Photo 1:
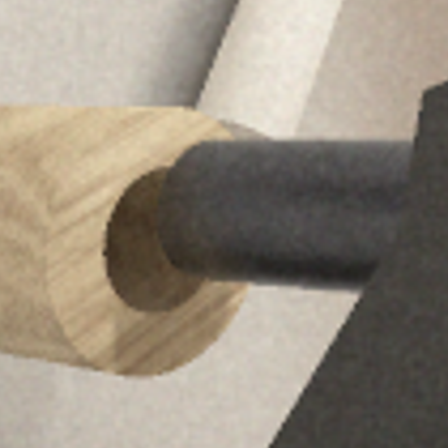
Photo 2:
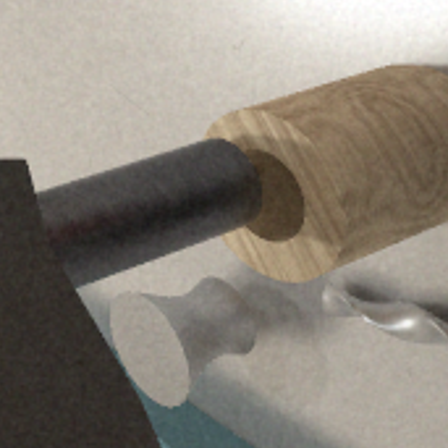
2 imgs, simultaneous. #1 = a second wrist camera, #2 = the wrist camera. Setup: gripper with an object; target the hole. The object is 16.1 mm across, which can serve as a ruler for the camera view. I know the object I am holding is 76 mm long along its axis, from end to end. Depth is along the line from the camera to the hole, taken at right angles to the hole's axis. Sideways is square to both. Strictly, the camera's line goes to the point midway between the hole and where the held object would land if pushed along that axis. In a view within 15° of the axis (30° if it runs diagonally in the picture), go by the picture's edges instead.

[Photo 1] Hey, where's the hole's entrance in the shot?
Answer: (164, 239)

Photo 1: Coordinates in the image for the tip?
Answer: (205, 208)

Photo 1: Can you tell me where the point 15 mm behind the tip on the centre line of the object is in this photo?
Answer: (298, 212)

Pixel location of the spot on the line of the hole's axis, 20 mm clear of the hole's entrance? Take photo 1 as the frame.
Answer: (290, 251)

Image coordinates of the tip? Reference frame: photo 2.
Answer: (230, 180)

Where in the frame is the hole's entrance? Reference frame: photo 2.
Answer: (262, 195)

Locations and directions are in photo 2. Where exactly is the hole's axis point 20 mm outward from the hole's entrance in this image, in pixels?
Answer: (171, 228)

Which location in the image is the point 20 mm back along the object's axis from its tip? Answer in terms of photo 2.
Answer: (137, 212)

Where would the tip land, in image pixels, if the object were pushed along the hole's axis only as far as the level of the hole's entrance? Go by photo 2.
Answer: (244, 175)

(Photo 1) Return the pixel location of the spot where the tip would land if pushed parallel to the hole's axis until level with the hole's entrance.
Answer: (187, 206)

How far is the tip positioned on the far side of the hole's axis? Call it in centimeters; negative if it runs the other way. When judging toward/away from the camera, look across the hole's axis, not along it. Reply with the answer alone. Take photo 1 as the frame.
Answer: +0.3

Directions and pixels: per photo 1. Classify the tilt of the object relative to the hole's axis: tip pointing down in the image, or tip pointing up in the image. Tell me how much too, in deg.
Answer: 1.1 degrees down

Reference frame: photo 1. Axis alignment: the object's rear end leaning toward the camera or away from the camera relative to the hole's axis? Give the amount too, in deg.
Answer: 0.5 degrees toward
